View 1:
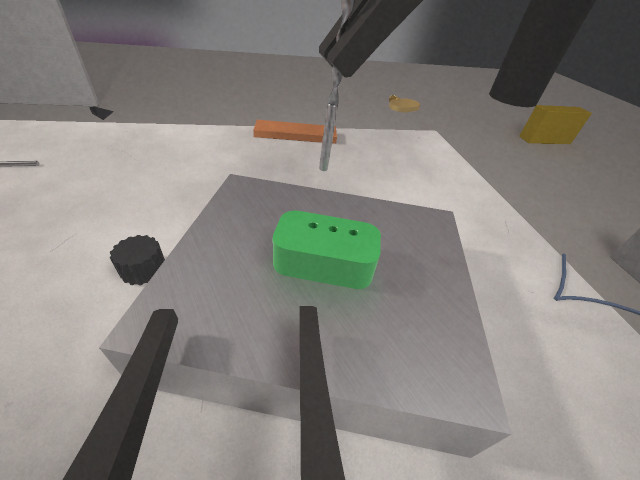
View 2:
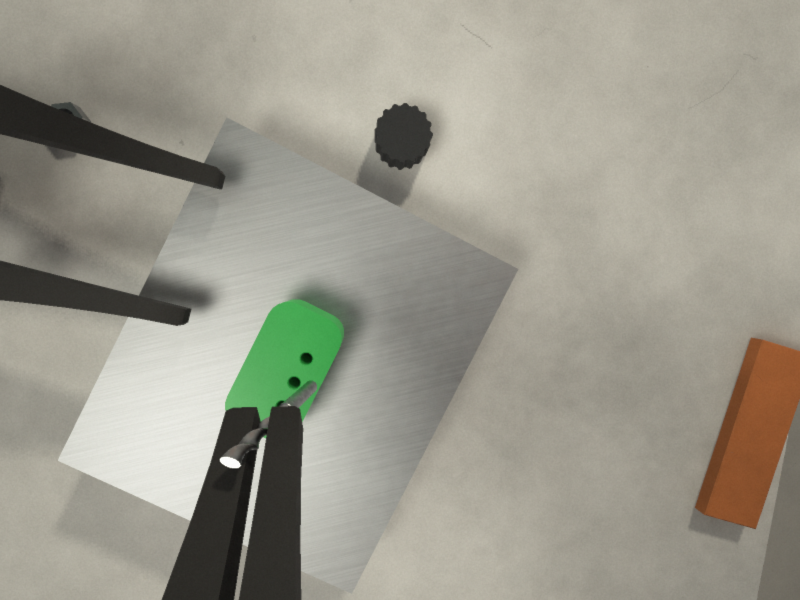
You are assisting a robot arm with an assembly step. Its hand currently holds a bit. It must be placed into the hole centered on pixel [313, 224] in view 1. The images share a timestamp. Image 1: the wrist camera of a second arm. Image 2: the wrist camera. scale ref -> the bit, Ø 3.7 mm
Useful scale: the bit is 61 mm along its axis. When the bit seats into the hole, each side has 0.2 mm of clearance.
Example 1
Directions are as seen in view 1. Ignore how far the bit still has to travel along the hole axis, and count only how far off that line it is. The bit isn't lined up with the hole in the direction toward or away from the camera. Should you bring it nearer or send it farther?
Nearer

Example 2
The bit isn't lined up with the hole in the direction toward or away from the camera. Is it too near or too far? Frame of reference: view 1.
Too far

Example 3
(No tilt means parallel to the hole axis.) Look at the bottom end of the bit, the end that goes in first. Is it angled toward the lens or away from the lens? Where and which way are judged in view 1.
away

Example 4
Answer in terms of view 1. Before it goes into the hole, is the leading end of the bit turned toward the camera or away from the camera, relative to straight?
away
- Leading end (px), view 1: (323, 169)
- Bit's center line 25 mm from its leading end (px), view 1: (331, 109)
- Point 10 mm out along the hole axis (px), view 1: (314, 207)
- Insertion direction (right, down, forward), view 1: [-0.09, 0.73, 0.68]
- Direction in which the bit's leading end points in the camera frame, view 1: [-0.11, 0.65, 0.75]
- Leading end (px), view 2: (311, 386)
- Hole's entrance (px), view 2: (306, 358)
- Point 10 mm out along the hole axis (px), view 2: (302, 364)
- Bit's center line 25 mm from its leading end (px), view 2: (287, 408)
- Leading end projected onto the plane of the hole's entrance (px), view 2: (320, 369)
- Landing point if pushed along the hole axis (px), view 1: (317, 217)

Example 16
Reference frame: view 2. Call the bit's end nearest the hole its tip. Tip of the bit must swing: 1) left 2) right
1

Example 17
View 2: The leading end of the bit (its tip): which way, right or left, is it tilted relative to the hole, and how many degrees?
Right, 6°

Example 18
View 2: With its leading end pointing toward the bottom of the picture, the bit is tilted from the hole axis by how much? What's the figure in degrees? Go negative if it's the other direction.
1
